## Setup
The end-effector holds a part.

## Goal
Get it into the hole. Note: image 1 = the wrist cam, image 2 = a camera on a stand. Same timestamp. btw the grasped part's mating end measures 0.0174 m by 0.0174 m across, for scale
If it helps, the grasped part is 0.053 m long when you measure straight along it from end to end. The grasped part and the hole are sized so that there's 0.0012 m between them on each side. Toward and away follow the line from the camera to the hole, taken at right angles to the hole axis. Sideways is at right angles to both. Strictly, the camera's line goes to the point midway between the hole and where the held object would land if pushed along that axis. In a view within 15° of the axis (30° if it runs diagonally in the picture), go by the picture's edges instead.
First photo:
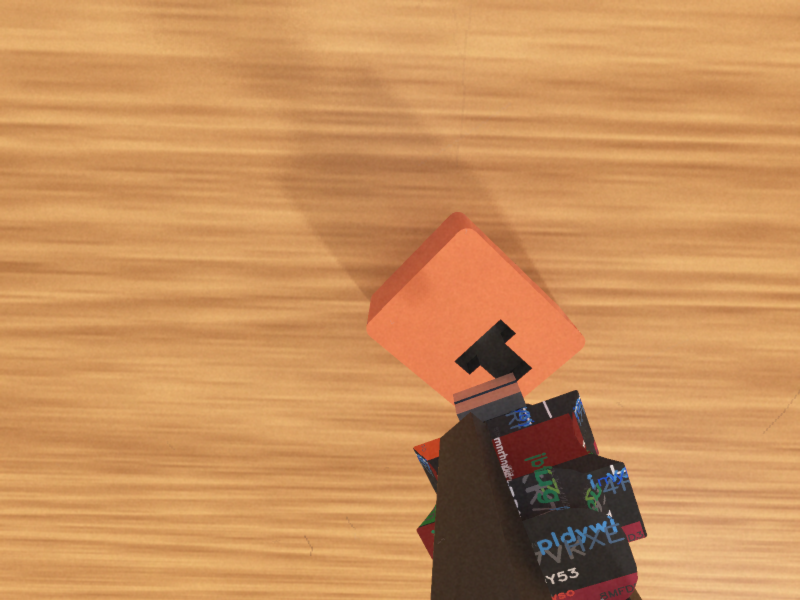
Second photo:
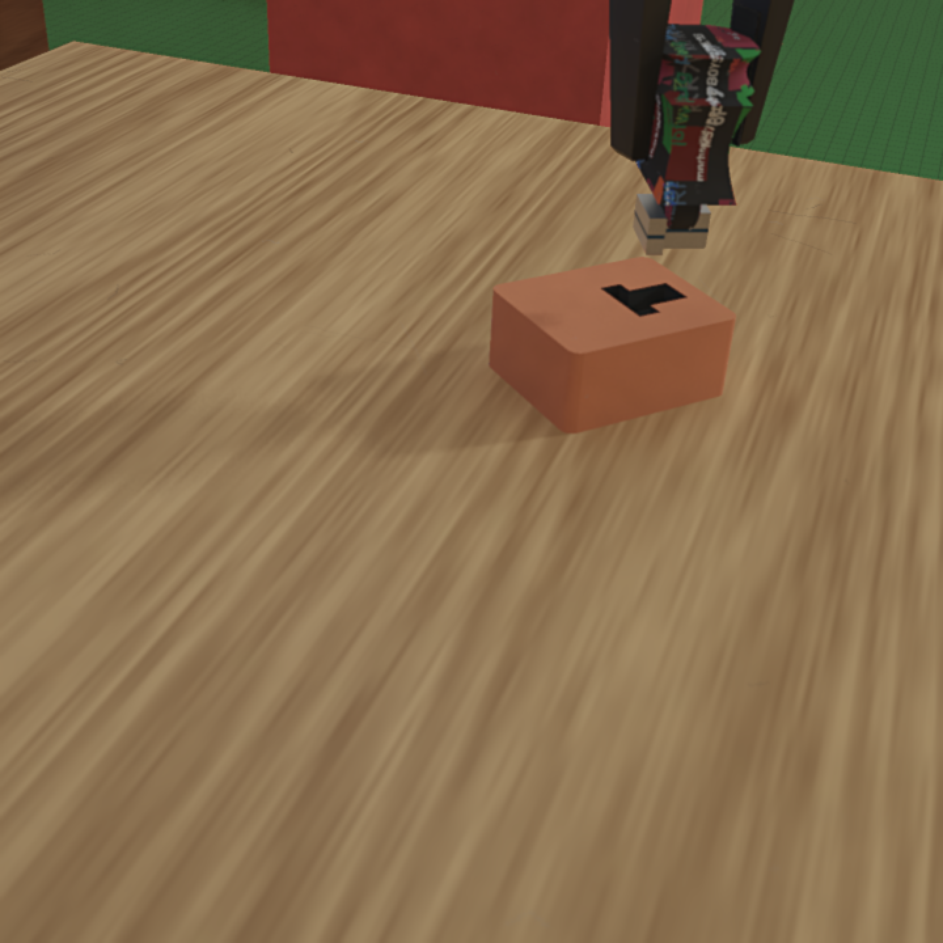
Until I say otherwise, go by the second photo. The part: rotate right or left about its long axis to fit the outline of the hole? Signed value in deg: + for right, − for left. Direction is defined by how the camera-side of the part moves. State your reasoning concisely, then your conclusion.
Across its tip, its midline runs from [640, 242] to [700, 243]
Matched to the hole, that would run from [645, 247] to [694, 238]
So it's rolled about 24° left
Answer: 24
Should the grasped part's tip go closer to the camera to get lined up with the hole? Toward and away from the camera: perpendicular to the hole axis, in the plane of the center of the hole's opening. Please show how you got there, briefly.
The second photo: tip at [670, 242], hole at [648, 296]
The first photo: tip at [492, 406], hole at [498, 360]
Let g be the gap along the axis, d the offset away from the second photo's camera, and s the offset to the right in the second photo
s ≈ 4.0 mm
In the second photo it looks 14.7 mm out along the axis: 0.91 g + 0.42 d = 14.7
In the first photo it looks -6.4 mm across the axis (right is positive): 0.97 d - 0.26 s = -6.4
Solving: g = 18.7 mm, d = -5.5 mm
Answer: No
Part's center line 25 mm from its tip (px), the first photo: [511, 467]
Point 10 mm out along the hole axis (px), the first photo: [505, 376]
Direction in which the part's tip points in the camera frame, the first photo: [0.00, -0.36, 0.93]
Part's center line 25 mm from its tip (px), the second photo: [682, 152]
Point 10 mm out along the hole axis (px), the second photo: [652, 263]
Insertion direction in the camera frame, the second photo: [-0.05, 0.83, 0.55]
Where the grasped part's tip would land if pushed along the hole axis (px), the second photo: [661, 306]
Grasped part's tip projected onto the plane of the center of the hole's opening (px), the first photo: [481, 373]
